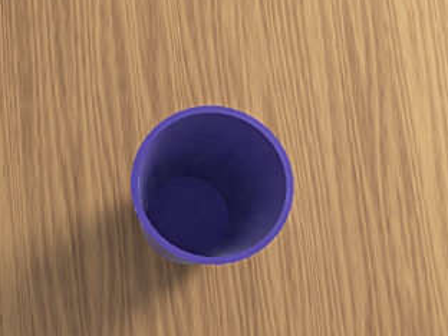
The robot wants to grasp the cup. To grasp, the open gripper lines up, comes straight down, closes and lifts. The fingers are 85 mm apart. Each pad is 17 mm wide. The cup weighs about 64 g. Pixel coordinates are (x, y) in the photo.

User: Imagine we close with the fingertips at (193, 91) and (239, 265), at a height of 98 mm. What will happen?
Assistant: The fingers miss it, and close on air.
